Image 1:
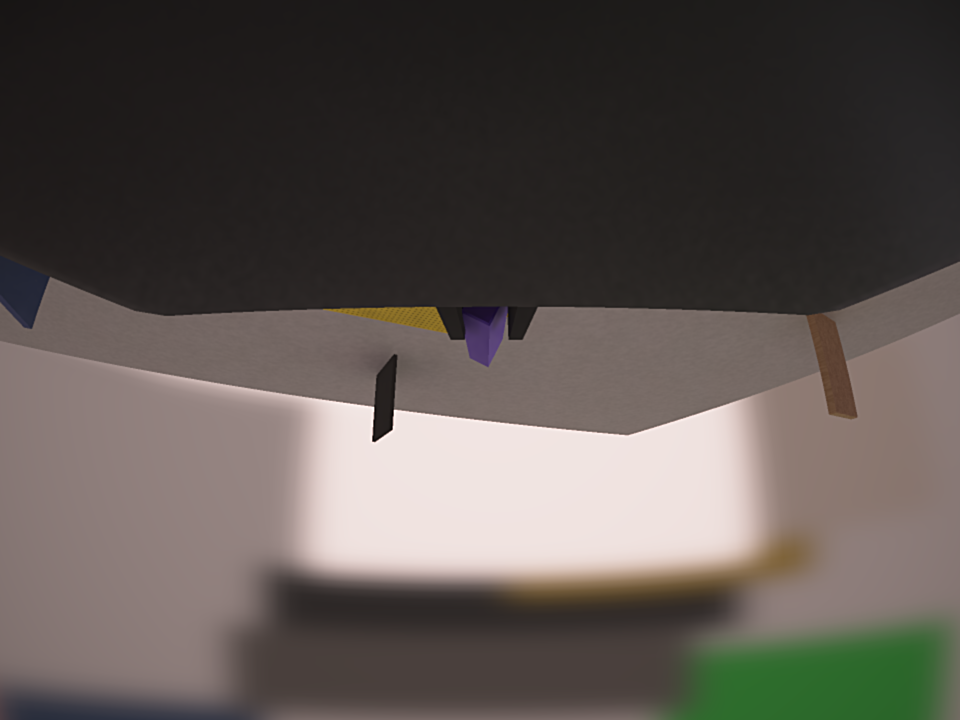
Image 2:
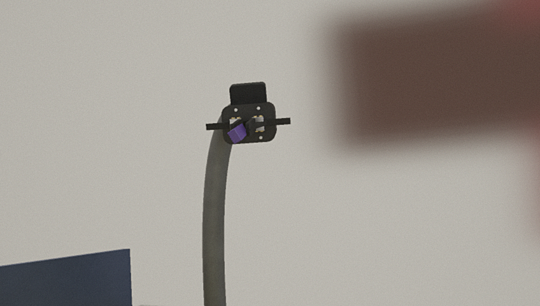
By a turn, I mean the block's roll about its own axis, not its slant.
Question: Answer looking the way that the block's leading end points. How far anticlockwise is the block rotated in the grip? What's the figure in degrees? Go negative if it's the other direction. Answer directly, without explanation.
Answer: -27
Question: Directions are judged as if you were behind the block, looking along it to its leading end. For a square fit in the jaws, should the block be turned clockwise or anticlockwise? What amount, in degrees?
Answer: Anticlockwise, 27°
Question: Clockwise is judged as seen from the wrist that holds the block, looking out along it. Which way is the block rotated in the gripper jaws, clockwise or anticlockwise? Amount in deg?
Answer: Clockwise, 27°
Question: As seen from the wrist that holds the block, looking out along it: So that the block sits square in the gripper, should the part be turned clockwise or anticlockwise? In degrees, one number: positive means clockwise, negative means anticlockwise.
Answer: -27
